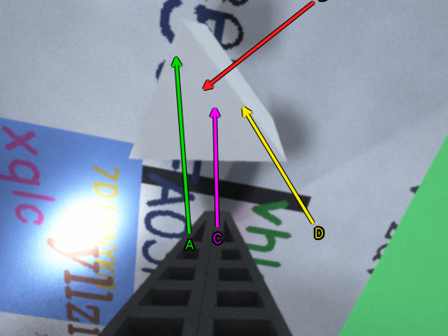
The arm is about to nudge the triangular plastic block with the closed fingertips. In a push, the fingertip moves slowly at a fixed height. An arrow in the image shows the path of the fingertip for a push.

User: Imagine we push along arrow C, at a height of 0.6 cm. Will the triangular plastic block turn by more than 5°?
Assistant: No
